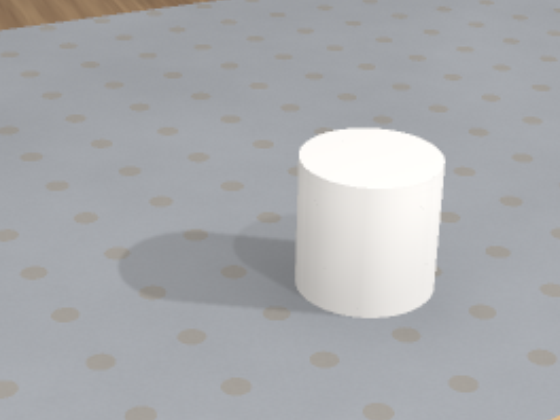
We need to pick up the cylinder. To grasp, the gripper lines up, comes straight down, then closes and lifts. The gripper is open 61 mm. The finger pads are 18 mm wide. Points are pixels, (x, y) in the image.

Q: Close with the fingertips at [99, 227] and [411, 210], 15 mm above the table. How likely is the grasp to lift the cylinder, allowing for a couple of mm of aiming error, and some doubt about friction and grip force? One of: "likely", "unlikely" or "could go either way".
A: unlikely
